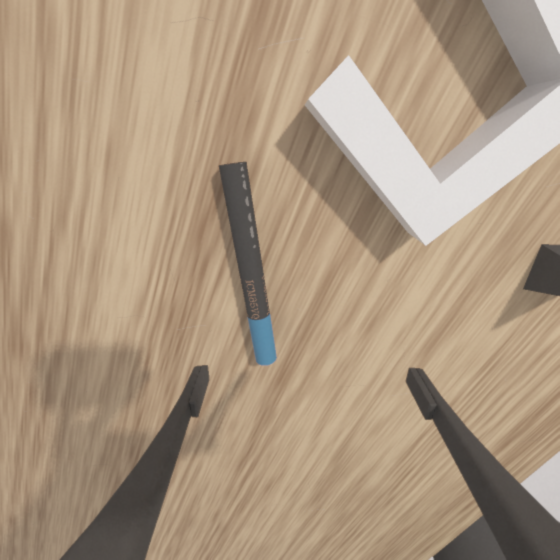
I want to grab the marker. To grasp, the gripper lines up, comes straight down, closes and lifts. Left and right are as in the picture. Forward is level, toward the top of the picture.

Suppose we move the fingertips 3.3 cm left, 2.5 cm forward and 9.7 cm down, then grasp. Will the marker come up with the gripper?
No
